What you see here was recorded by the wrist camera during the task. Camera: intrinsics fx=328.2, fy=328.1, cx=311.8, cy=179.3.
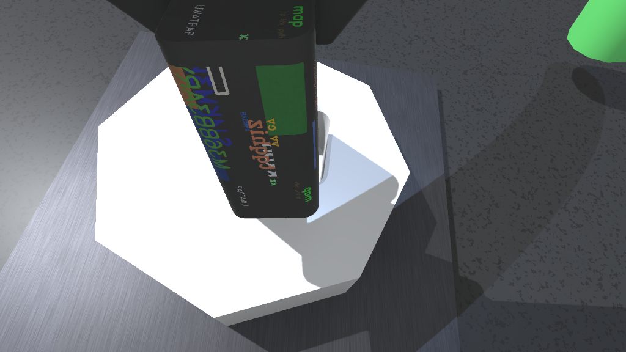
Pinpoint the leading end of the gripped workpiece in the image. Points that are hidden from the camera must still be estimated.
(278, 167)
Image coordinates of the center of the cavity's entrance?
(295, 140)
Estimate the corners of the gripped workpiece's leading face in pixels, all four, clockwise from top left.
(246, 126), (316, 125), (317, 217), (231, 218)
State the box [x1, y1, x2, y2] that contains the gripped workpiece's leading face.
[231, 125, 317, 218]
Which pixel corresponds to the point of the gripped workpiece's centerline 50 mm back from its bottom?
(254, 37)
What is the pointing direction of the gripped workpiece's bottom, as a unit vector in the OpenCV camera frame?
[0.03, 0.58, 0.81]
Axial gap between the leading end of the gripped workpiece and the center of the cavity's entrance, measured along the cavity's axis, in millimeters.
34.6 mm
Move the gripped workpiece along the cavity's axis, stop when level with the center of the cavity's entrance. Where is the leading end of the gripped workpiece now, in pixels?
(279, 206)
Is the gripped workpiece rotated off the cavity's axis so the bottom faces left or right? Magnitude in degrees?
right, 6°
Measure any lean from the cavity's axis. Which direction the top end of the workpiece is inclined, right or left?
It is inclined to the left.
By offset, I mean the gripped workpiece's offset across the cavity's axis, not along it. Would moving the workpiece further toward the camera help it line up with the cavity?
No
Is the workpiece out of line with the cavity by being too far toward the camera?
Yes
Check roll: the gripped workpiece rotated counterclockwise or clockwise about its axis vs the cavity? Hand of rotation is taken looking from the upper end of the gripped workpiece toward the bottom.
counterclockwise
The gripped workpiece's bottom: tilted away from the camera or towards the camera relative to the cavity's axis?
towards
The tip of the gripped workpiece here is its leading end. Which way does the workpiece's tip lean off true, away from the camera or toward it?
Toward
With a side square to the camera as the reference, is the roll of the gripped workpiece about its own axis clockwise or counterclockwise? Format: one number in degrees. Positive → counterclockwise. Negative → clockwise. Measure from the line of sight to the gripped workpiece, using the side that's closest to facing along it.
-12
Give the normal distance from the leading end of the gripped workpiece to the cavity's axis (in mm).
37.2 mm
